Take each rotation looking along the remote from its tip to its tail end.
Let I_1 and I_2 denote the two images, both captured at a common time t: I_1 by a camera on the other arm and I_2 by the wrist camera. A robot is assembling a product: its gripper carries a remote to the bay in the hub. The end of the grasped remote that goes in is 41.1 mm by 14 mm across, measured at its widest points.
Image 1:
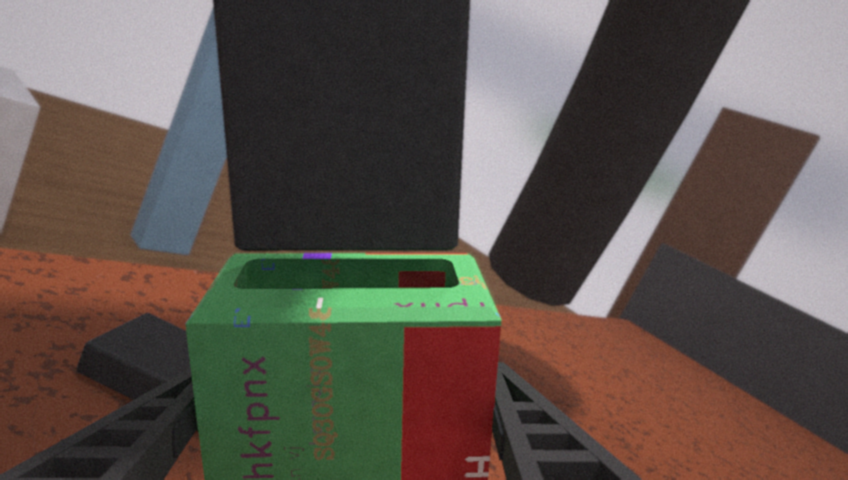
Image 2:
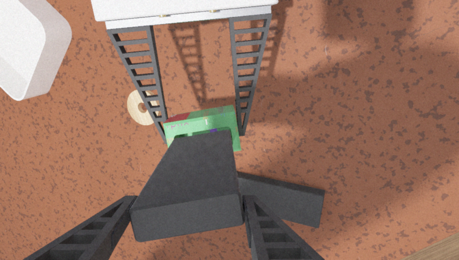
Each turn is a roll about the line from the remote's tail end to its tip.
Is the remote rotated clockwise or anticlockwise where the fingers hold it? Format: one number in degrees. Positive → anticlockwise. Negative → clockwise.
-10
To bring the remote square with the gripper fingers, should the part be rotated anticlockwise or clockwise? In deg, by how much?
10 degrees anticlockwise
